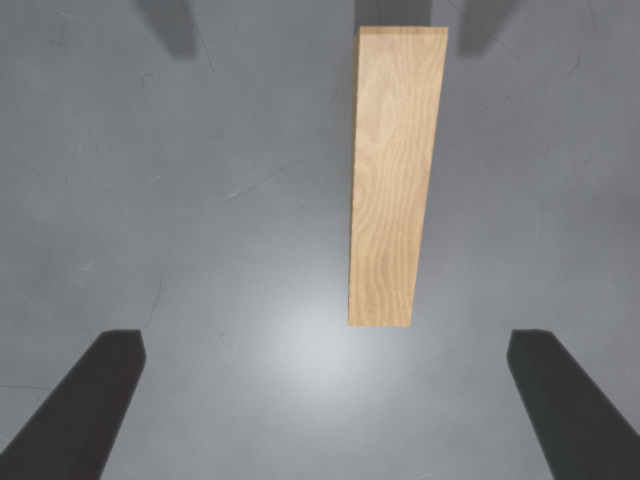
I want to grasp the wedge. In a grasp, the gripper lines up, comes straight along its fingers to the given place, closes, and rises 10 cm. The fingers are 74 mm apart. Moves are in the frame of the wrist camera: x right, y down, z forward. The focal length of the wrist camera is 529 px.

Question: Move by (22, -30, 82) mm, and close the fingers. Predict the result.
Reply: It's held firmly, and lifts cleanly.

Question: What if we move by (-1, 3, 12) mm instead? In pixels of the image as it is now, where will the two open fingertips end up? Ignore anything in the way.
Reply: (157, 347) and (487, 347)

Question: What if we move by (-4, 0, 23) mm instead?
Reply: (157, 324) and (458, 324)

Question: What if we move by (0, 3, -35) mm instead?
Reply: (57, 418) and (602, 418)

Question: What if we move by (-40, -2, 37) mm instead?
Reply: (41, 307) and (312, 307)

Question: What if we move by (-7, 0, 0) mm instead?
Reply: (110, 343) and (476, 342)
